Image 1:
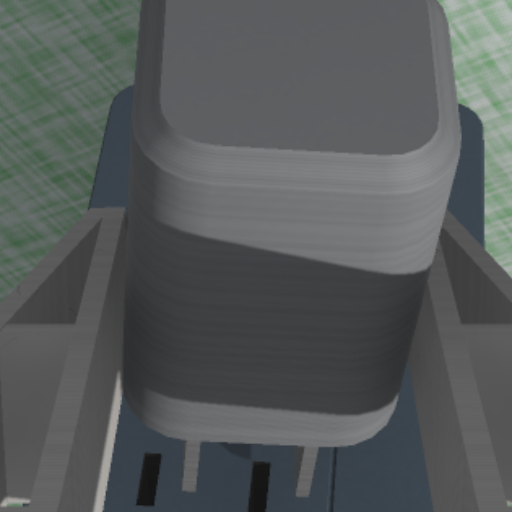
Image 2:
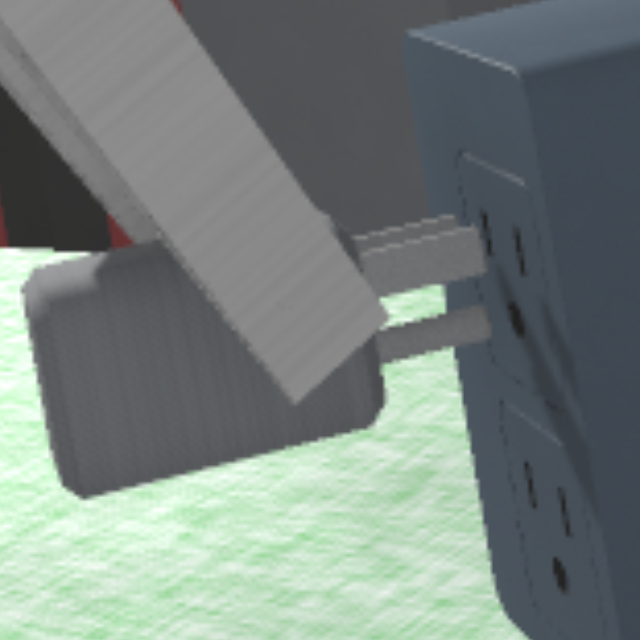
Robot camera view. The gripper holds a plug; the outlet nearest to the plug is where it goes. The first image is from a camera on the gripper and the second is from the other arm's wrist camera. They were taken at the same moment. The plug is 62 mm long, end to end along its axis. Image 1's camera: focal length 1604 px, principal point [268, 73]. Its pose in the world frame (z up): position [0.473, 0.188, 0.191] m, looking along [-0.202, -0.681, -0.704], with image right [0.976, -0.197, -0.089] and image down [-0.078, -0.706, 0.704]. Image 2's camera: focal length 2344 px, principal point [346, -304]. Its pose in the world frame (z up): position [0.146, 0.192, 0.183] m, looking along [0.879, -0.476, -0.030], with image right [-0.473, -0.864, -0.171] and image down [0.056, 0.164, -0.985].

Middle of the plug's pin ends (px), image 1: [246, 431]
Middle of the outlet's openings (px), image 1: [209, 444]
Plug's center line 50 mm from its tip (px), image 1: [286, 140]
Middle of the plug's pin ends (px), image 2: [479, 278]
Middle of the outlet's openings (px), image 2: [509, 278]
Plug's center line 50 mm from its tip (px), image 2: [127, 363]
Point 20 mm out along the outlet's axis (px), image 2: [373, 314]
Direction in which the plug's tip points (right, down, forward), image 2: [0.96, -0.18, 0.21]
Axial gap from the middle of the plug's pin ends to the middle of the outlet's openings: 2.9 mm
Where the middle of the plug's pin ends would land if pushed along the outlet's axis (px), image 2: [498, 273]
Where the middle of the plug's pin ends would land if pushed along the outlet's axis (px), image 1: [246, 445]
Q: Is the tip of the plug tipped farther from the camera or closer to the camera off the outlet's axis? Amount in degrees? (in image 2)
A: Closer, 4.8°
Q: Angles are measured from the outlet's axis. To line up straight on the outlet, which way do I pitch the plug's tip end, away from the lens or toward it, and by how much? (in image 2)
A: Away from the lens, 4.8°
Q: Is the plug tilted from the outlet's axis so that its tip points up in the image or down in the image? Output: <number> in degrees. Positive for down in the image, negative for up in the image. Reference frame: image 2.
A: +1.2
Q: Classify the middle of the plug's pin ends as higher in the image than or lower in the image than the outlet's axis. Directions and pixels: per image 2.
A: Higher
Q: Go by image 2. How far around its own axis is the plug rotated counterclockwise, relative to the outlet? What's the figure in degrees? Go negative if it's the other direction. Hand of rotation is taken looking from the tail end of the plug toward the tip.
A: +5.1
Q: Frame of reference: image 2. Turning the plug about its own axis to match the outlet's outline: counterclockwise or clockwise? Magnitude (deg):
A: Clockwise, 5.1°
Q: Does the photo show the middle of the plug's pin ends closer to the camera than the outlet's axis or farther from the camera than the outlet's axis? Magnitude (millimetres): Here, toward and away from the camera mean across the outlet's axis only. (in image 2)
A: Farther, 4.2 mm
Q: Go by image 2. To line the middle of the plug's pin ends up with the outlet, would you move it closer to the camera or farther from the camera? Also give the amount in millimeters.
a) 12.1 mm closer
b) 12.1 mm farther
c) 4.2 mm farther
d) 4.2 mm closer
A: d
